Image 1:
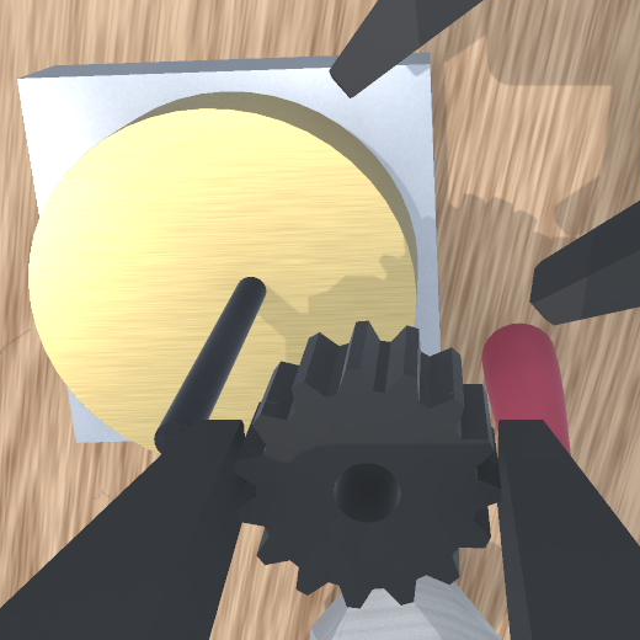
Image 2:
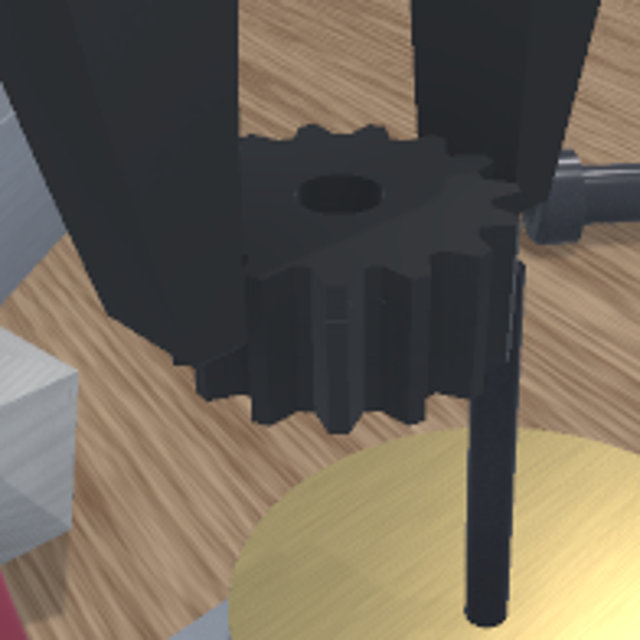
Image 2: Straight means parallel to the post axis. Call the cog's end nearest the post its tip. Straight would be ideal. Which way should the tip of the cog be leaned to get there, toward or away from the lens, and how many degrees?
Toward the lens, 2°

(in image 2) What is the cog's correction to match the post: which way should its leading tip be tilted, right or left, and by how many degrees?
Right, 2 degrees

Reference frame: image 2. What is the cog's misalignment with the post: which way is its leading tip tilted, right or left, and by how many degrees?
Left, 2 degrees

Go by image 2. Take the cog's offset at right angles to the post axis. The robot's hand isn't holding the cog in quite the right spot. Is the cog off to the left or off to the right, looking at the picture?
It's off to the left.

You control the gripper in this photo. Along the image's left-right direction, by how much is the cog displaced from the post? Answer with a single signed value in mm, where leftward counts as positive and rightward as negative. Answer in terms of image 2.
+18 mm

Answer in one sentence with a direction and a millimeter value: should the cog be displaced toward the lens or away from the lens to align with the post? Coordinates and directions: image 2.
It should be displaced 28 mm away from the lens.
